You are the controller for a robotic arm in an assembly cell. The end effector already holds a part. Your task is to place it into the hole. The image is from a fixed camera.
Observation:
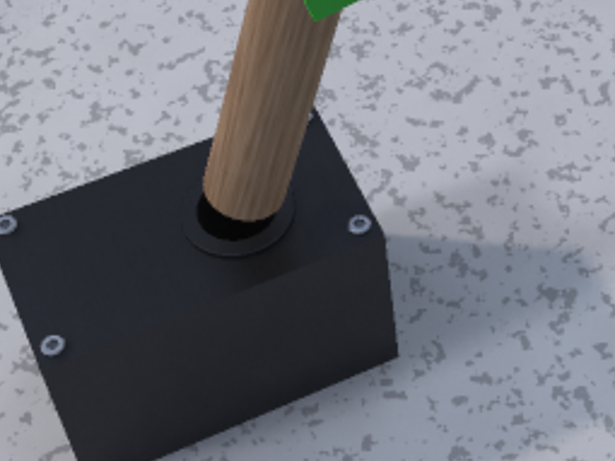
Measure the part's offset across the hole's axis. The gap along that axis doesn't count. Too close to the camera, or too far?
Too close.
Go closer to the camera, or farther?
Farther.
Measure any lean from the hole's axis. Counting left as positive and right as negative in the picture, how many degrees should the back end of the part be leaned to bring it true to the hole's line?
16°
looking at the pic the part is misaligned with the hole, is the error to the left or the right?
to the right
